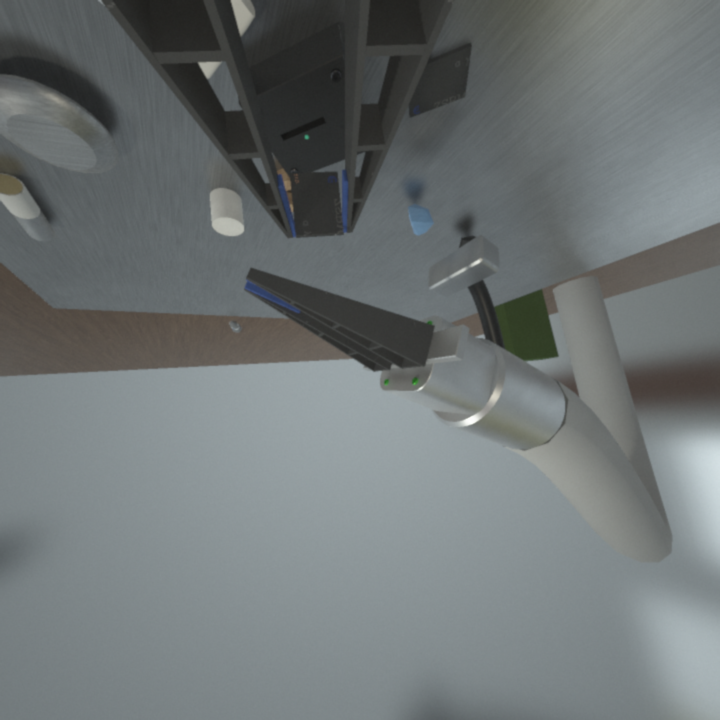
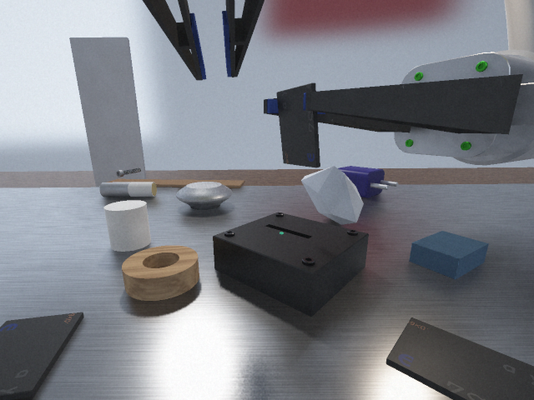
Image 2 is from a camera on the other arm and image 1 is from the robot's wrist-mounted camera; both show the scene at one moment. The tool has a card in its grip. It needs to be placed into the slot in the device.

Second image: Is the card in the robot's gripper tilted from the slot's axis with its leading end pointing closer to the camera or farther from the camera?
farther
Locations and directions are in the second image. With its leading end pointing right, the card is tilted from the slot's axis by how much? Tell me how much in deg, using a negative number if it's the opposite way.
6
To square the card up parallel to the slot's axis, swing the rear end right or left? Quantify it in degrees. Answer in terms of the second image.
right, 6 degrees
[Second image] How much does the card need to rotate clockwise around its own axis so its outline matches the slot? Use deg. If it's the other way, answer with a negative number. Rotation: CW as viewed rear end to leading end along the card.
-19
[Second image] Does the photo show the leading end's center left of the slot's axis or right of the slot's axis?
right
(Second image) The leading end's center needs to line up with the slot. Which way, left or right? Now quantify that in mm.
left, 5.1 mm
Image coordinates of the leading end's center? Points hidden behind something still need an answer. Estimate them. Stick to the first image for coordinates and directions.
(313,173)
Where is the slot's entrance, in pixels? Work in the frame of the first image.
(302,129)
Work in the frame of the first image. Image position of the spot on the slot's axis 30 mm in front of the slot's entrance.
(309,178)
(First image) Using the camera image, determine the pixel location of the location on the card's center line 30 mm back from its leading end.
(319,231)
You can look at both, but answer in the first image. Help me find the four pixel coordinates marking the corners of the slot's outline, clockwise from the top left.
(280,135), (323,116), (326,123), (283,140)
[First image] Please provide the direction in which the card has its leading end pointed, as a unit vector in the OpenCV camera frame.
[-0.10, -0.99, 0.02]
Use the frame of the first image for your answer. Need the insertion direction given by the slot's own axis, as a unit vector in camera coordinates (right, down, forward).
[-0.14, -0.98, 0.13]
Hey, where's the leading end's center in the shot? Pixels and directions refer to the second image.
(300,165)
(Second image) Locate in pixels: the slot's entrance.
(287,230)
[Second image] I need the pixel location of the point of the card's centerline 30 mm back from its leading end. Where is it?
(294,93)
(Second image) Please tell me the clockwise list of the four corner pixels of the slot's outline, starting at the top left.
(264,226), (269,224), (312,236), (308,238)
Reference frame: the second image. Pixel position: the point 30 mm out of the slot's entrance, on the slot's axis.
(288,168)
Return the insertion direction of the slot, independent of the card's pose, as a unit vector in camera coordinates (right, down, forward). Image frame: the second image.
[0.01, 0.96, 0.29]
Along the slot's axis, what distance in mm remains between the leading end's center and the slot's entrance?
31.3 mm
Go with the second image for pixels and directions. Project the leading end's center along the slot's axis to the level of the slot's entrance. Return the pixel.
(298,230)
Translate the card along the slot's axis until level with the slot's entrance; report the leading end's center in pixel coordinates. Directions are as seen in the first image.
(306,120)
